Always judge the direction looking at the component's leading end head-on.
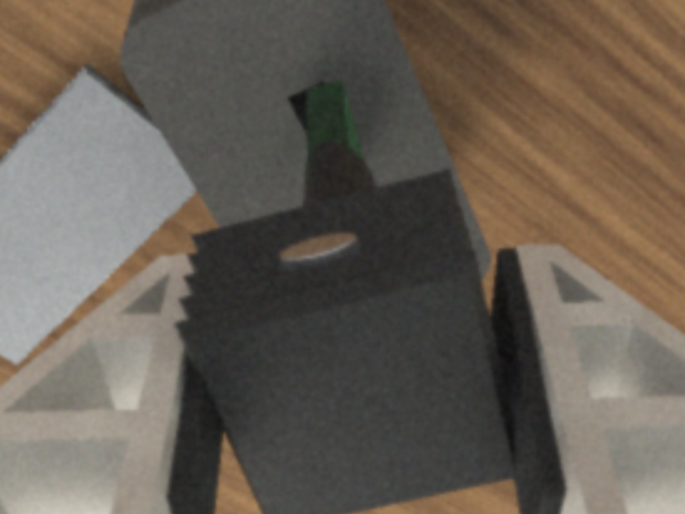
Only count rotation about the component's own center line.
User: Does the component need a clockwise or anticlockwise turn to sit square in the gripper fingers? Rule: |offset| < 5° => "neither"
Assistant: anticlockwise
